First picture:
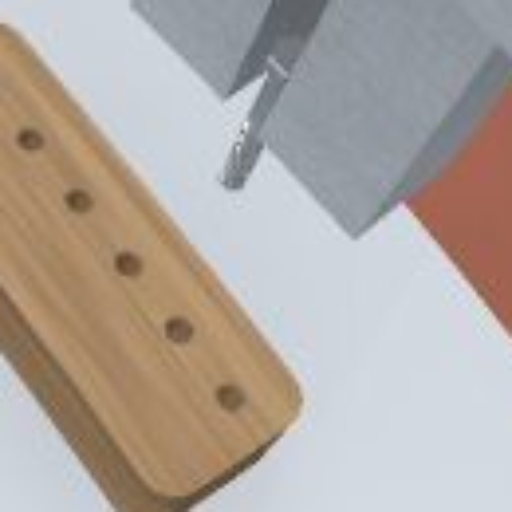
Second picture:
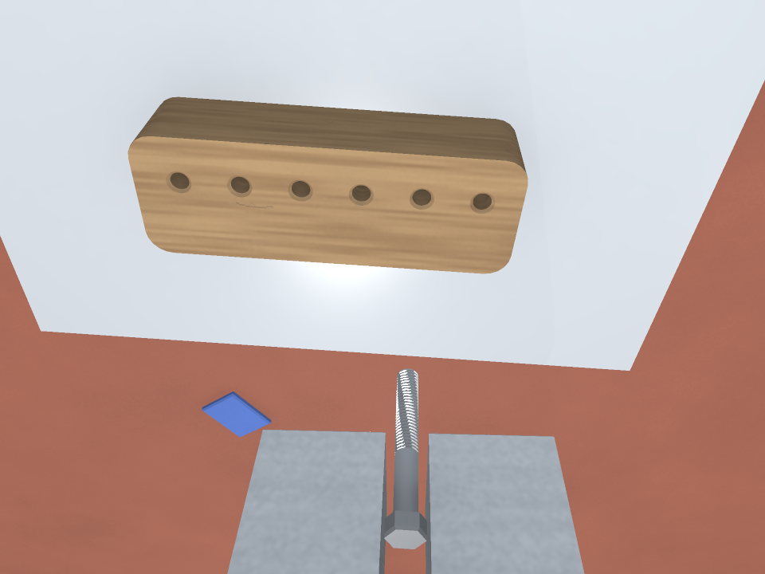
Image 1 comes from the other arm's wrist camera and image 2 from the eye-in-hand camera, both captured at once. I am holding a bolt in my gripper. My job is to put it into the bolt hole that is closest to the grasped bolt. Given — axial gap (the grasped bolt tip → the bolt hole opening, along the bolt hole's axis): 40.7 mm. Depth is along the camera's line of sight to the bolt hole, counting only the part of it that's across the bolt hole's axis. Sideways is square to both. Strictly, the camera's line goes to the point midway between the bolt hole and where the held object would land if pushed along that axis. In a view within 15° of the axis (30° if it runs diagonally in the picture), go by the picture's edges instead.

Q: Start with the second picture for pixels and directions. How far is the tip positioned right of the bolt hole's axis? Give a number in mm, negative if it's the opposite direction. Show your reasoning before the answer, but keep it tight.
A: Tip at (407, 375), bolt hole at (421, 199)
Gap along the axis ≈ 40.7 mm
Pushed straight in, it lands at (410, 213)
Its miss has a component of 11.8 px left
Scale that way ≈ 5.33 px/mm
Offset = 11.8 / 5.33 = 2.2 mm
Final answer: -2.2

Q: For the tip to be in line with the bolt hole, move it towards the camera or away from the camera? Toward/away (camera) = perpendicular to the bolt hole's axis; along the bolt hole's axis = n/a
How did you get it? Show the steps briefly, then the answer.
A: The second picture: tip at (407, 375), bolt hole at (421, 199)
The first picture: tip at (231, 180), bolt hole at (180, 328)
Let g be the gap along the axis, d the offset away from the second picture's camera, and s the offset to the right in the second picture
s ≈ -2.2 mm
In the second picture it looks 24.2 mm out along the axis: 0.53 g + 0.85 d + 0.02 s = 24.2
In the first picture it looks 16.4 mm out along the axis: 0.45 g - 0.84 d - 0.3 s = 16.4
Solving: g = 40.8 mm, d = 3.1 mm
Final answer: Towards

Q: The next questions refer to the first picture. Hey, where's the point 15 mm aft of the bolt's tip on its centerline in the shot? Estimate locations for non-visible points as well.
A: (269, 106)

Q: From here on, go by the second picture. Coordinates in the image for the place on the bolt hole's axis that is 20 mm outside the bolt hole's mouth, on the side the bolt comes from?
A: (422, 265)

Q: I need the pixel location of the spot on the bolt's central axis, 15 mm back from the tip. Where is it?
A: (406, 468)

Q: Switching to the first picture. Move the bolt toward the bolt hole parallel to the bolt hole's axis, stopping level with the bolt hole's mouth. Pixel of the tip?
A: (152, 329)
